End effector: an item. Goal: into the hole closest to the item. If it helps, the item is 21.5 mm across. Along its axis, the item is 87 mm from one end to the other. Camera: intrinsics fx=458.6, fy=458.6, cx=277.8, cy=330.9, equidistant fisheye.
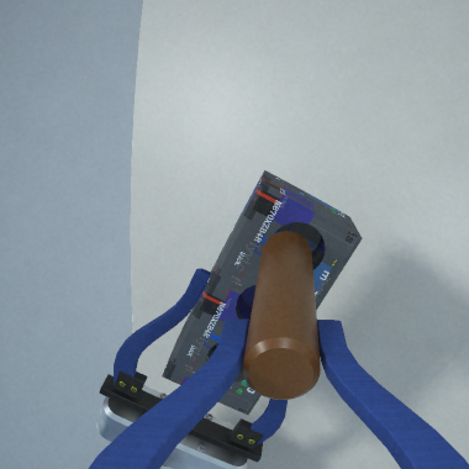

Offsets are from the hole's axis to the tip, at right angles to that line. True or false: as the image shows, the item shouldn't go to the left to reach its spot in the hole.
True
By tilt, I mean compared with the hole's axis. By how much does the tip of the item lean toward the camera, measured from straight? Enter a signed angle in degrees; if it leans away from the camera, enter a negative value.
3.9°
